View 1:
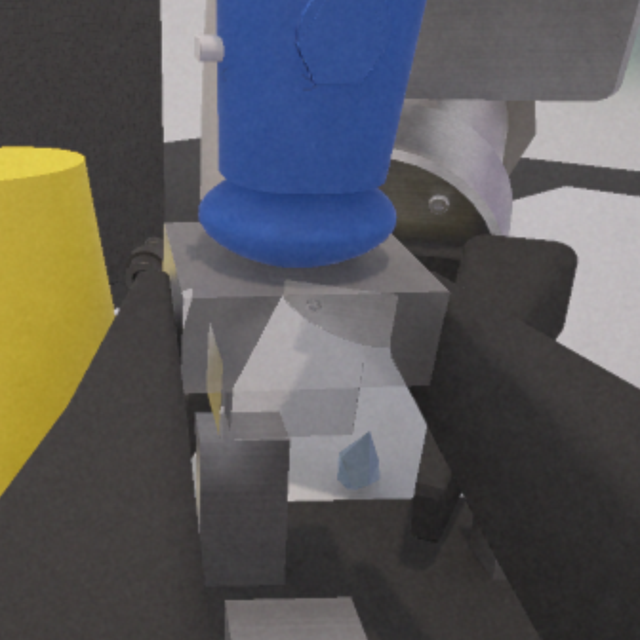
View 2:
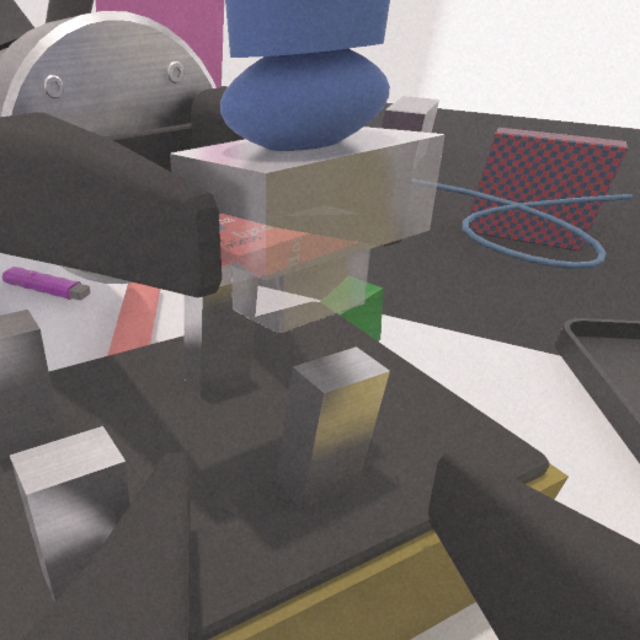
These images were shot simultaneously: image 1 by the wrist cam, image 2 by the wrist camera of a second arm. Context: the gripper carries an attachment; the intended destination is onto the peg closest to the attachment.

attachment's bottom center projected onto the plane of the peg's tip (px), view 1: (274, 458)
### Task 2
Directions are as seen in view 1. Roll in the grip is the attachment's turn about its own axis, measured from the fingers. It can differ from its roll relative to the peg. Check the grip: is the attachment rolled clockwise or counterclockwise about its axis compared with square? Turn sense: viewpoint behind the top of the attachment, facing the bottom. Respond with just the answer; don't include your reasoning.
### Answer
counterclockwise
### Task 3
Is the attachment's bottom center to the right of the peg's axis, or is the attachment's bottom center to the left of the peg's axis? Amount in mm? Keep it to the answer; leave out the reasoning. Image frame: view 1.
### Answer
5.9 mm right
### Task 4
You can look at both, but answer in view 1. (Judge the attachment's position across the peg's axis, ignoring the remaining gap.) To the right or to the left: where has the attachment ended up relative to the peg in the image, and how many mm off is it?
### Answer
To the right, 5.9 mm
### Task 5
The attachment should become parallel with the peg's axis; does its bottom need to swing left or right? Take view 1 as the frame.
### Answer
right
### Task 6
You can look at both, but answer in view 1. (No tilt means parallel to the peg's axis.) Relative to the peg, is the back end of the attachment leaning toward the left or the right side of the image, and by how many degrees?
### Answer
Toward the right side, 3 degrees
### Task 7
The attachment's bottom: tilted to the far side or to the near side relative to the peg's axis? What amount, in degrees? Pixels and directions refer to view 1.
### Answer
7° to the far side
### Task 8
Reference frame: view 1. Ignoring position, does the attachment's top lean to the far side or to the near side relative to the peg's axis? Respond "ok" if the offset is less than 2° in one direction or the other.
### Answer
near side
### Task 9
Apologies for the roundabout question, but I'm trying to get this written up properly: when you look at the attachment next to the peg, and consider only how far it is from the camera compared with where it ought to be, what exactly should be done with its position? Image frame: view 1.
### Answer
Move it farther from the camera
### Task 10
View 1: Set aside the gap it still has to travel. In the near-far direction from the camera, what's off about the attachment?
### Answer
It's too near the camera.
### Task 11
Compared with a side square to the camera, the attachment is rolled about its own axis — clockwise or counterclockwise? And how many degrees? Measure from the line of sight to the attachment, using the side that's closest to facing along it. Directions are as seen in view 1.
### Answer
17° counterclockwise
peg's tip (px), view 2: (341, 368)
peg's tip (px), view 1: (241, 425)
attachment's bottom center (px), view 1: (275, 409)
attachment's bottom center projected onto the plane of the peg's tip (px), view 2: (292, 348)
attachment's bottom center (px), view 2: (298, 306)
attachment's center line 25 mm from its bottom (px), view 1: (289, 272)
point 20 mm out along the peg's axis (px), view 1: (242, 325)
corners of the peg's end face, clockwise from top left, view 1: (195, 413), (279, 411), (290, 439), (200, 441)
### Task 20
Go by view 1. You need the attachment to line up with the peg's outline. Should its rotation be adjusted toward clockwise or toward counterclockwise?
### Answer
It should be adjusted toward clockwise.
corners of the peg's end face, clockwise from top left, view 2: (292, 366), (356, 346), (390, 370), (324, 393)
